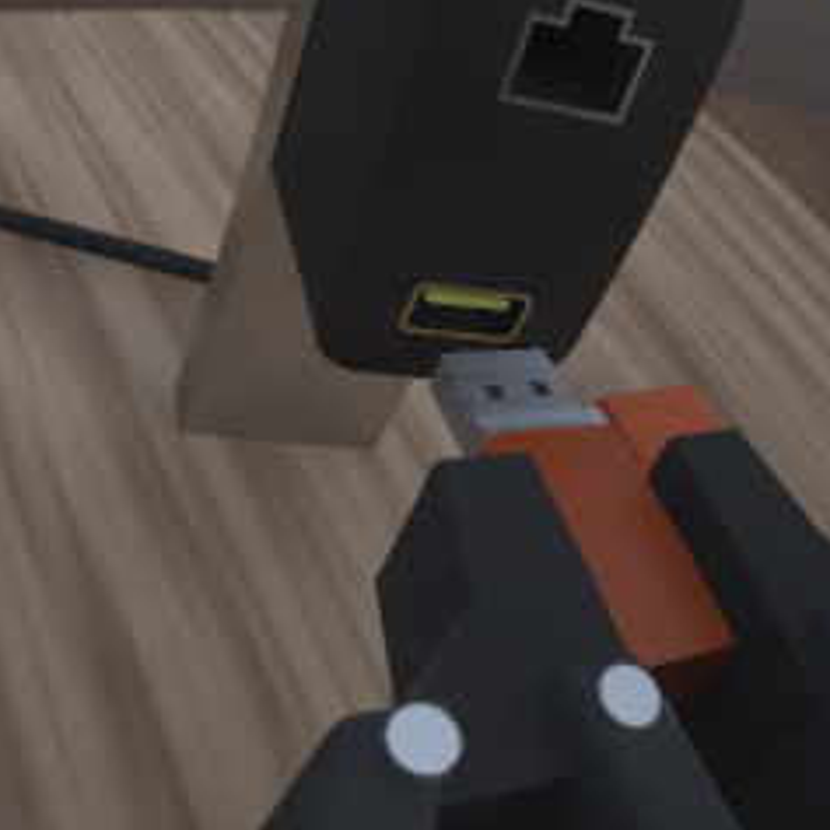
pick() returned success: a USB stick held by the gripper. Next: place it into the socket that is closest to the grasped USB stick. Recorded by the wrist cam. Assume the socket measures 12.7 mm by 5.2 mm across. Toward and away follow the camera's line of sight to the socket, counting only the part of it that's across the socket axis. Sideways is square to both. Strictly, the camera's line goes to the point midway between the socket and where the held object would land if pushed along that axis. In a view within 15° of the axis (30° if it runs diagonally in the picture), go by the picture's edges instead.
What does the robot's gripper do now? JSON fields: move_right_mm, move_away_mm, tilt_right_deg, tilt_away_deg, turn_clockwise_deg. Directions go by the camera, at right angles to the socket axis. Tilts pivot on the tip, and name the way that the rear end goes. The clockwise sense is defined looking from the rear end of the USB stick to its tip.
{"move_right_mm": 0.2, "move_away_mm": -1.5, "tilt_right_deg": -7, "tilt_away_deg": -2, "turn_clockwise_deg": 3}
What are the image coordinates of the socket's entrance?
(467, 313)
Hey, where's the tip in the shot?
(486, 366)
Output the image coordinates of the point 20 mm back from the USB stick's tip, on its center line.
(572, 524)
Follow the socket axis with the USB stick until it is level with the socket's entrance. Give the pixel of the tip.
(469, 323)
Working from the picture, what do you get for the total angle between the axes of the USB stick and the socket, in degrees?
7
